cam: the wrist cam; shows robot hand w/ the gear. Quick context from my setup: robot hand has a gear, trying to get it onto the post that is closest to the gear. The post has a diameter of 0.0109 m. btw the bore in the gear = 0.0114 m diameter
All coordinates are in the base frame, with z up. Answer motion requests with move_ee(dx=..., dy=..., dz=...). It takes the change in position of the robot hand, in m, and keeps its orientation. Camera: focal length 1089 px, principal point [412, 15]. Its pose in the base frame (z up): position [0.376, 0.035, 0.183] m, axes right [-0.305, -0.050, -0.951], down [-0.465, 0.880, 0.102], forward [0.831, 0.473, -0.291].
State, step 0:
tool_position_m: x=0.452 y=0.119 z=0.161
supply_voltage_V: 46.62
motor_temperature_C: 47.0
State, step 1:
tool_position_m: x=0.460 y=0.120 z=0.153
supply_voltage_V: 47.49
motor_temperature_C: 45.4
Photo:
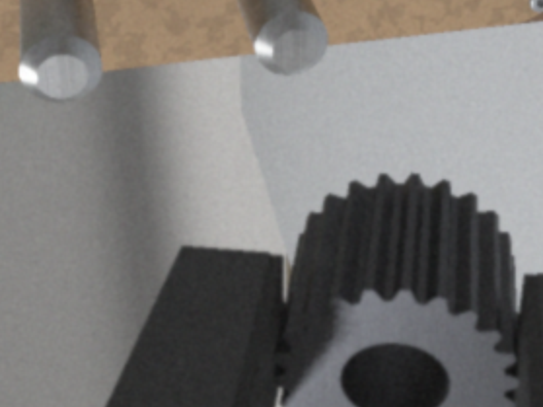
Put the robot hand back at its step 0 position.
move_ee(dx=-0.008, dy=-0.001, dz=0.008)

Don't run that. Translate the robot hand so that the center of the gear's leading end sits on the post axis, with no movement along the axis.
move_ee(dx=0.000, dy=-0.005, dz=0.004)

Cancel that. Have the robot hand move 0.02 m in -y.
move_ee(dx=0.000, dy=-0.020, dz=0.000)
